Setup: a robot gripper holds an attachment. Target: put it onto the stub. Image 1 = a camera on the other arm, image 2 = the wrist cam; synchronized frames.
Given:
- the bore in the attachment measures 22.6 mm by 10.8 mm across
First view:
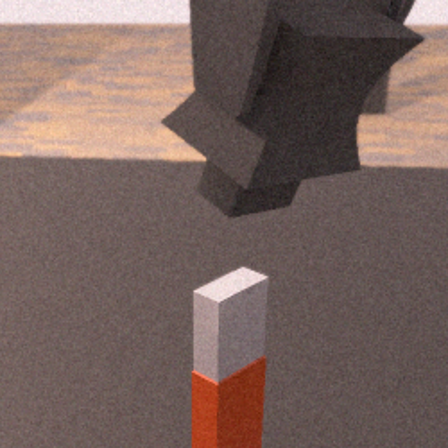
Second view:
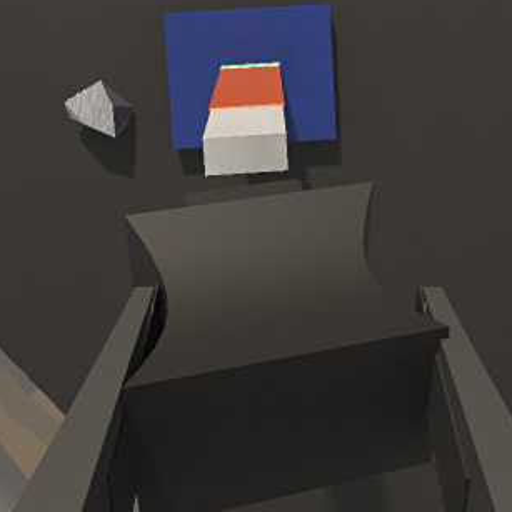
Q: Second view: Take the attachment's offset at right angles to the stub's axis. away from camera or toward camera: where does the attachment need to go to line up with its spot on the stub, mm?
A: toward camera, 4.0 mm

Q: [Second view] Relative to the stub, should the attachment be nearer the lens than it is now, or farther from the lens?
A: Nearer

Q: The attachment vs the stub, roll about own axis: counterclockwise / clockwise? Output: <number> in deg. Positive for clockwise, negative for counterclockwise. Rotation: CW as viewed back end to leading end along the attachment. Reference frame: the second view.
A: 1

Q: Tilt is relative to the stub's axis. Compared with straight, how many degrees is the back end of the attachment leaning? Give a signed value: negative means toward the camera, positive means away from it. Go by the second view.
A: +16°

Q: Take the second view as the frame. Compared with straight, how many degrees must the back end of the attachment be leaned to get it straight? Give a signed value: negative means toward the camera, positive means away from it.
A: -16°

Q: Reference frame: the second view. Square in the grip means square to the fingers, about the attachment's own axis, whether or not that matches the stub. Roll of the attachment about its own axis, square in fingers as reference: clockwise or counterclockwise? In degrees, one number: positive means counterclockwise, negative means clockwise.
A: 0
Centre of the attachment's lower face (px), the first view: [243, 198]
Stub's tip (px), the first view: [231, 283]
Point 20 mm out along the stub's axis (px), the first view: [232, 221]
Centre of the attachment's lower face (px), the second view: [243, 211]
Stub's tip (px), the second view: [245, 154]
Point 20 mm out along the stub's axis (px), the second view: [243, 181]
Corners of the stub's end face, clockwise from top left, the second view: [202, 138], [285, 132], [287, 170], [205, 175]
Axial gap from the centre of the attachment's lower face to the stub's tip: 27.8 mm
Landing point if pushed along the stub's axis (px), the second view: [246, 168]
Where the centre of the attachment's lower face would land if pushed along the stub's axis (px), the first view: [240, 288]

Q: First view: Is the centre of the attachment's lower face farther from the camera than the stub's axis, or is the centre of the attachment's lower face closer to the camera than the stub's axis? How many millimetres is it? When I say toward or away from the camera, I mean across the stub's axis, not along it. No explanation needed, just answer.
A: Closer, 2.7 mm

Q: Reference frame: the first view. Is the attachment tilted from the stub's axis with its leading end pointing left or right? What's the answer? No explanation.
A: Left
